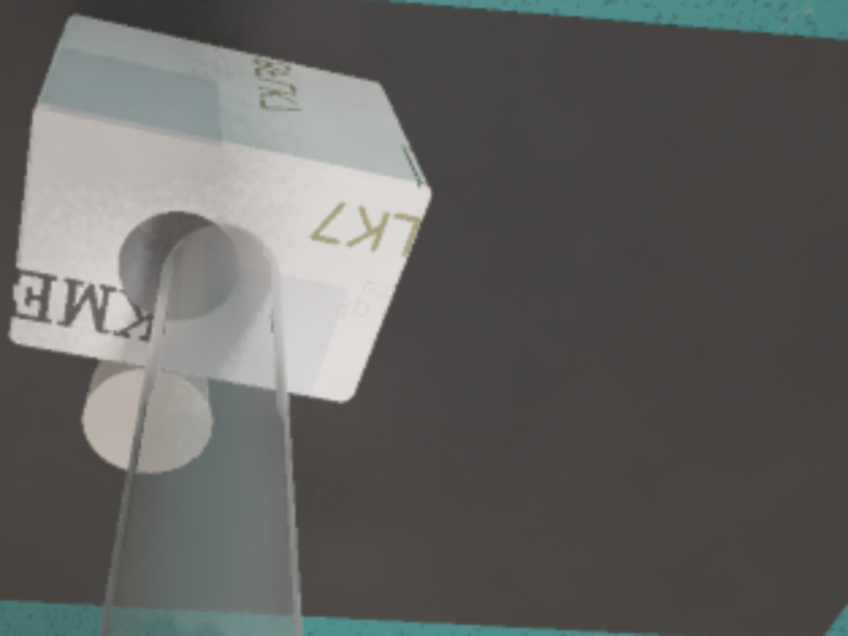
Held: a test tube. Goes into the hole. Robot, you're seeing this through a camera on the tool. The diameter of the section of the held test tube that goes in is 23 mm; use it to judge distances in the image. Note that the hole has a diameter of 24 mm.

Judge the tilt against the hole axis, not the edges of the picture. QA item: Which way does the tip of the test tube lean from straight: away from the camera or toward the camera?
The tip leans 3° away from the camera.
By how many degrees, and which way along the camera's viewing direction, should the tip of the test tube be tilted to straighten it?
3° toward the camera
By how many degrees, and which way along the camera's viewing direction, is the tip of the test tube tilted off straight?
3° away from the camera
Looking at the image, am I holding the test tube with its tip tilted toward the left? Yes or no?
No
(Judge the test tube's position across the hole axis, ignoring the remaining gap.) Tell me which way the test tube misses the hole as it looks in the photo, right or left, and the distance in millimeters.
Right, 8 millimeters
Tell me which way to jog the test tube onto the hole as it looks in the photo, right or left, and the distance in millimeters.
Left, 8 millimeters
